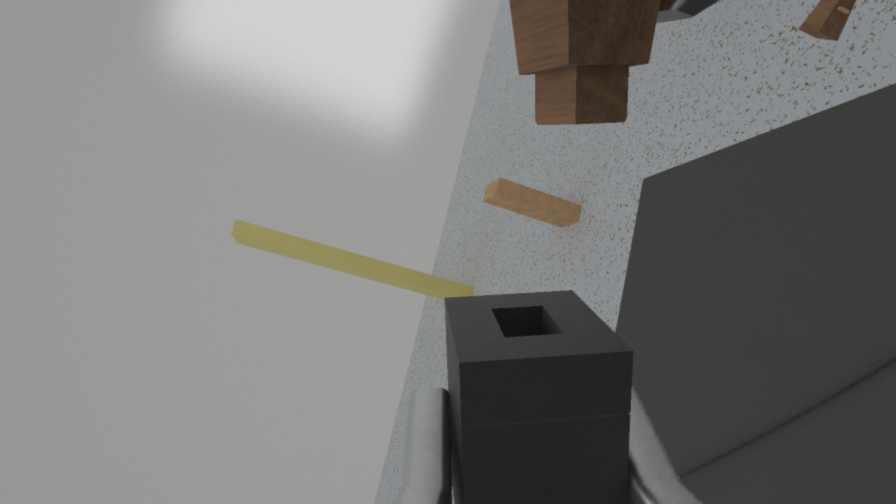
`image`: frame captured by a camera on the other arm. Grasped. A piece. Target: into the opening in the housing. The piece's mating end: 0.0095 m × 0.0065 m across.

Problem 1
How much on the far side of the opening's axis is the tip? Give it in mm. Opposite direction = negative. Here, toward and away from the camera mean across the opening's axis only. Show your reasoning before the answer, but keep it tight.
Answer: Tip at (578, 123), opening at (525, 320)
Gap along the axis ≈ 22.8 mm
Pushed straight in, it lands at (575, 307)
Its miss has a component of 14.0 px further from the camera
Scale that way ≈ 2.78 px/mm
Offset = 14.0 / 2.78 = 5.0 mm
=> +5.0

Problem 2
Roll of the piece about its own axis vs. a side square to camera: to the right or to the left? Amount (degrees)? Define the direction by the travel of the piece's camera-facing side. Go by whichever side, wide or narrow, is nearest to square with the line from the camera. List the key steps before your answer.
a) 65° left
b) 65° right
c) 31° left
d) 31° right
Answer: Across its tip, its midline runs from (555, 124) to (601, 122)
Square to the camera, that would run from (551, 124) to (605, 122)
So it's rolled about 31° to the right
=> d

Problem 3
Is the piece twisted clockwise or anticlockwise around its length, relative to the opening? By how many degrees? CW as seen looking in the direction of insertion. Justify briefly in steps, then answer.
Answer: Across its tip, its midline runs from (555, 124) to (601, 122)
Matched to the opening, that would run from (552, 124) to (604, 122)
So it's rolled about 13° anticlockwise
=> 13° anticlockwise
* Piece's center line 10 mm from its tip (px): (580, 33)
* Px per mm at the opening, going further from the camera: 3.0
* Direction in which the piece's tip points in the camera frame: [0.04, 0.97, 0.23]
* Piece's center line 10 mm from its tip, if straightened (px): (580, 33)
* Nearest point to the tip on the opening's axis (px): (524, 126)
